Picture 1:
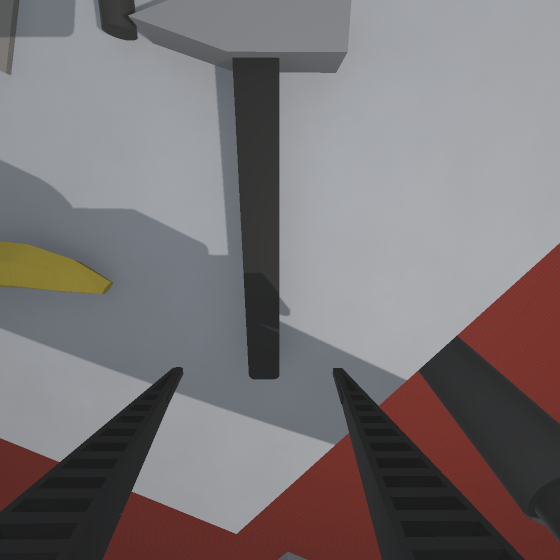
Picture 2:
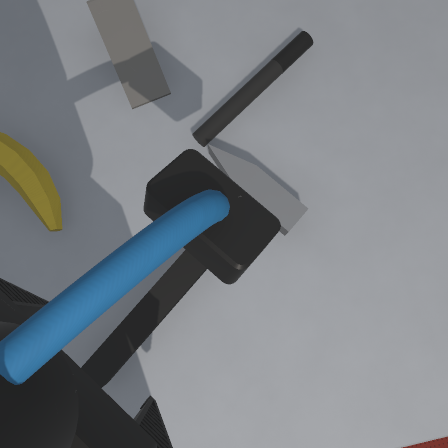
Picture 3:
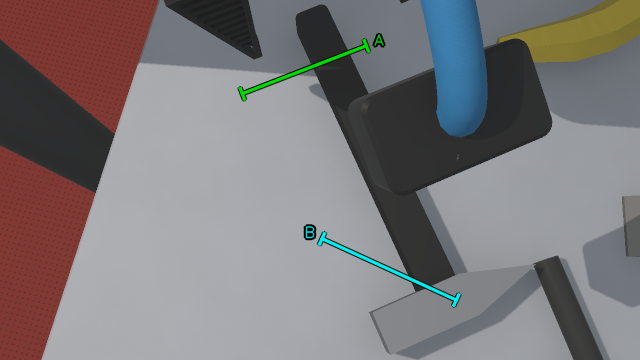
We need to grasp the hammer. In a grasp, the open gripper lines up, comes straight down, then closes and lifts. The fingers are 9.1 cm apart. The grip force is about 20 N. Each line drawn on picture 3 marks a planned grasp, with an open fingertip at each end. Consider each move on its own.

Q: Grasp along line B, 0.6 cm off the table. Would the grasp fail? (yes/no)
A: yes

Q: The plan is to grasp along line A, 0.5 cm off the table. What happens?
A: It swings in the fingers, since they grip too far from its center of mass.
